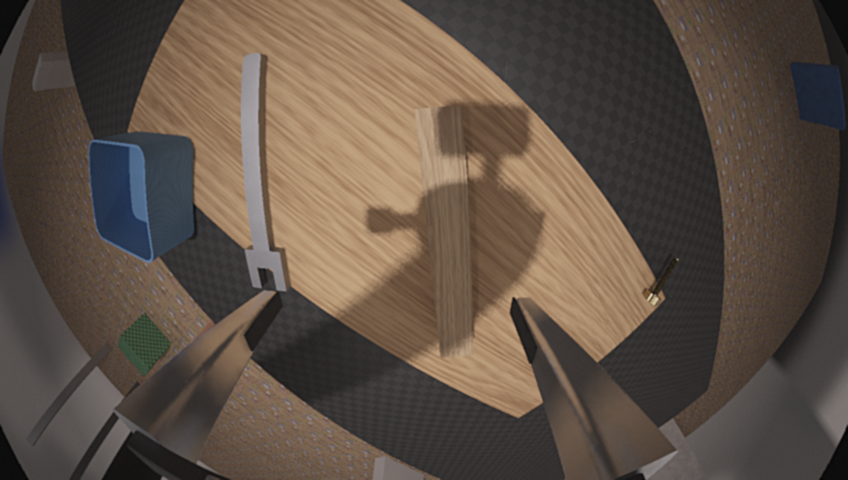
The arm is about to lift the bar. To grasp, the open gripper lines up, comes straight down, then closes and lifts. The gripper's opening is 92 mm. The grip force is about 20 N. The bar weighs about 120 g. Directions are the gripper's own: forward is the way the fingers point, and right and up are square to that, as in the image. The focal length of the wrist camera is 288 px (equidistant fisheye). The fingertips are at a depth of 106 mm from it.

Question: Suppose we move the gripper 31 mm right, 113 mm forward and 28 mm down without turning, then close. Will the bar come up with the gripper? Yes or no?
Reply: Yes

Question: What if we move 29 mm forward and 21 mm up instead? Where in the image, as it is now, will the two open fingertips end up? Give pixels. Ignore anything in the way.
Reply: (299, 227) and (500, 229)

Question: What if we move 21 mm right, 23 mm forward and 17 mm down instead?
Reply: (346, 305) and (533, 305)
